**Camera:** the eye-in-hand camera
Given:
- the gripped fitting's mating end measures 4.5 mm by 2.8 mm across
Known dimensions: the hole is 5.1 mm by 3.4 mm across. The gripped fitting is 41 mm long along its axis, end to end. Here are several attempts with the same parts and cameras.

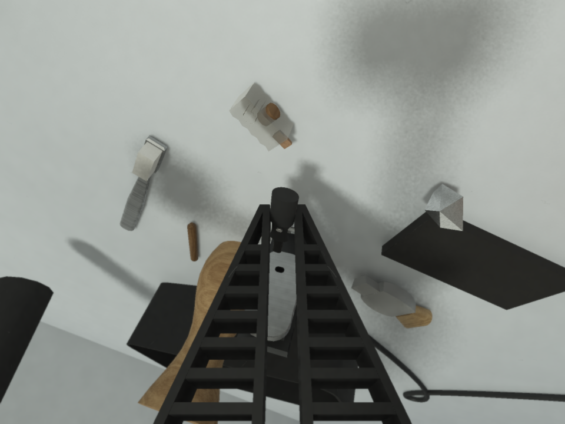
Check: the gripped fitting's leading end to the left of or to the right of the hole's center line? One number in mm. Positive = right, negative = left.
-1
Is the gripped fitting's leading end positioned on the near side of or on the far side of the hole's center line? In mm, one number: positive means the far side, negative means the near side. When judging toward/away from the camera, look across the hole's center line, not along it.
-5
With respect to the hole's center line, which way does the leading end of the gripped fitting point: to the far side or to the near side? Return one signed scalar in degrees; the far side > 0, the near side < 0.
1

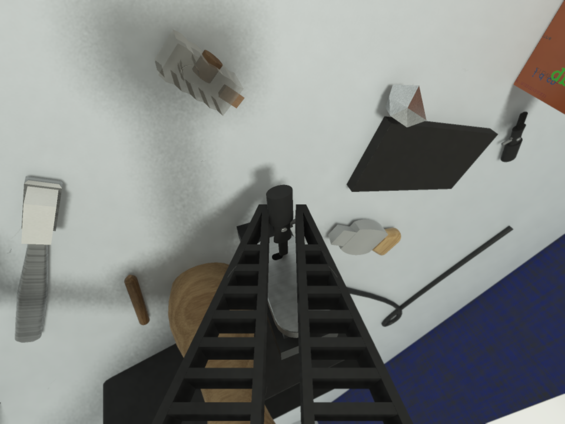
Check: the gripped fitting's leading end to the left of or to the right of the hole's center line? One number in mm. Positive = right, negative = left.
3
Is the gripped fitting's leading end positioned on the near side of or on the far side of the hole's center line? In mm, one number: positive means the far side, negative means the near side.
2
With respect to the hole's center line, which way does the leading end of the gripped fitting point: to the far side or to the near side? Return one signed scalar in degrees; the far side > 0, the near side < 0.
-2

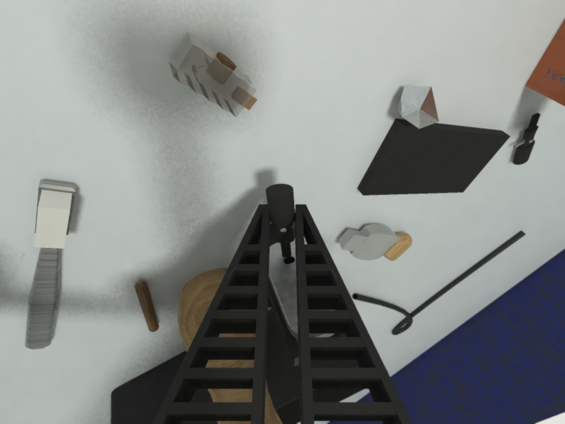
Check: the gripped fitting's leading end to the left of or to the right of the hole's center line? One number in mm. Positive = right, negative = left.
-1
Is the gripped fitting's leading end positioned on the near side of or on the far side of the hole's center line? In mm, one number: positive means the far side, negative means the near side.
3
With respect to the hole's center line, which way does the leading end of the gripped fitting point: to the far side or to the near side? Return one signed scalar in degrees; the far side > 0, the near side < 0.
-4

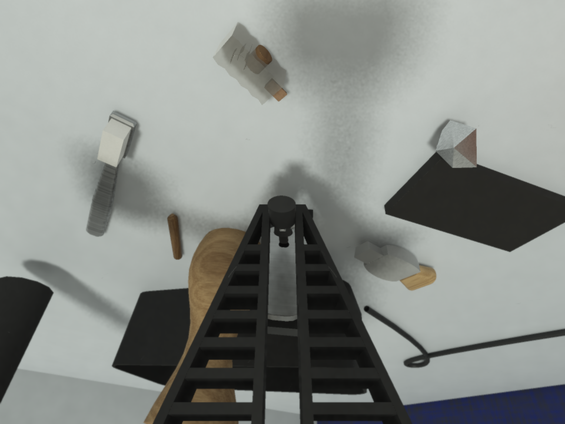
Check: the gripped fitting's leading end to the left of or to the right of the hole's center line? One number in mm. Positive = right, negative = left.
0
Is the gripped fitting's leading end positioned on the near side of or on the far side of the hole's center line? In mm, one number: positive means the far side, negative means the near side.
-2
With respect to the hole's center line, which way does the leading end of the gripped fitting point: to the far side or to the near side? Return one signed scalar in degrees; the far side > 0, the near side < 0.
13

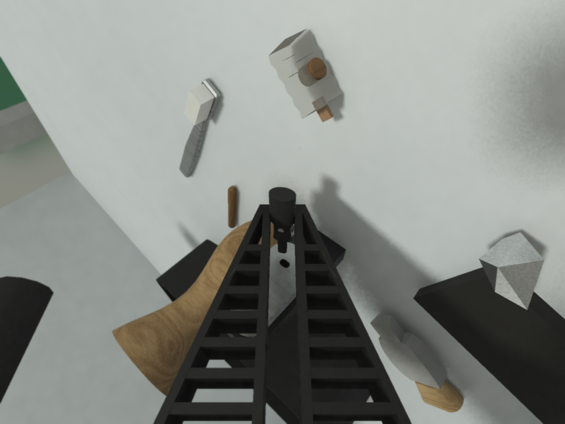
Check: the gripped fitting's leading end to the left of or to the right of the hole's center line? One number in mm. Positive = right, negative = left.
-1
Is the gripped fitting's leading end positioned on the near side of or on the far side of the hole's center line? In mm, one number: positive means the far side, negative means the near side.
4
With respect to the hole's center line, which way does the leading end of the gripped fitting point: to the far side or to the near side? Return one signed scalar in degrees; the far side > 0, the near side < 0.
0

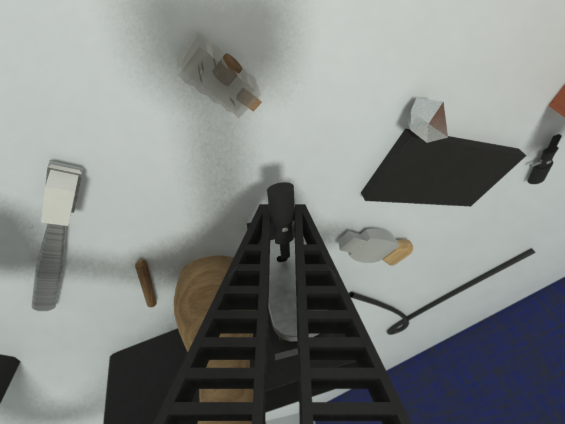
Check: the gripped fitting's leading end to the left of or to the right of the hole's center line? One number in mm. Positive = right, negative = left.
2
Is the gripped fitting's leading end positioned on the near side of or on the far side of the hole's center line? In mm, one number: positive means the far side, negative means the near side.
-1
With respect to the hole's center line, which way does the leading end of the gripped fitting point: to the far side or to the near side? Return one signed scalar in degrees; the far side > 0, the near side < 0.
-9
